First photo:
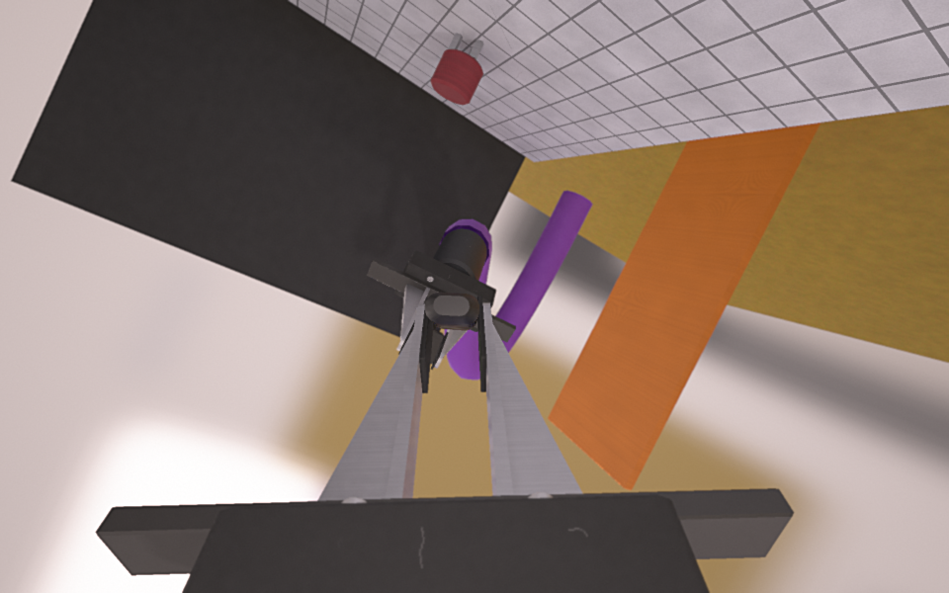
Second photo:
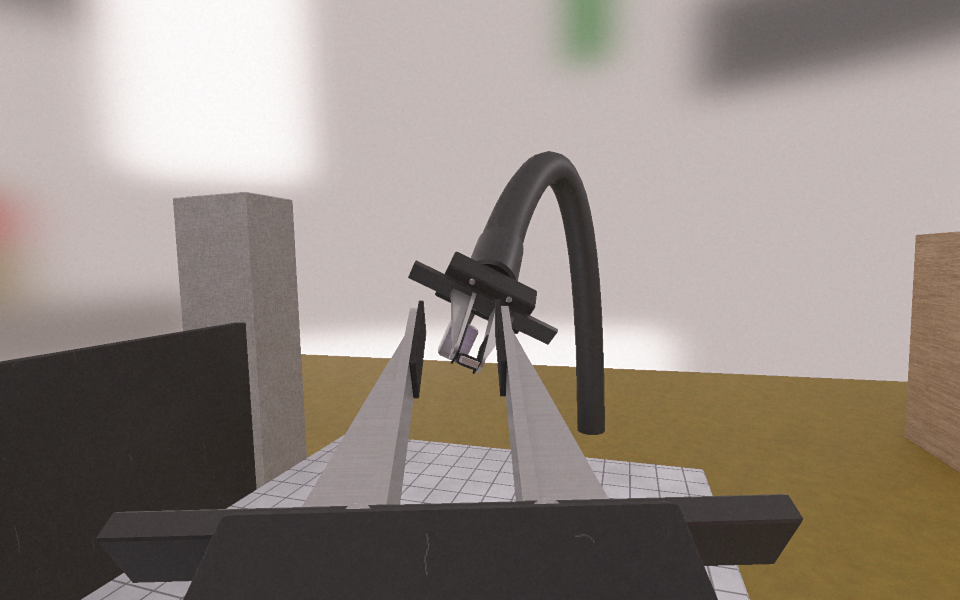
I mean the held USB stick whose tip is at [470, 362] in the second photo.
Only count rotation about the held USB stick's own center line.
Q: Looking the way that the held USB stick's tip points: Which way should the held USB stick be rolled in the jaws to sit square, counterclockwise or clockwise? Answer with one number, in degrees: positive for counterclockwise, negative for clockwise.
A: 4
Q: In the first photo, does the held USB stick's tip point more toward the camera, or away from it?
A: Away
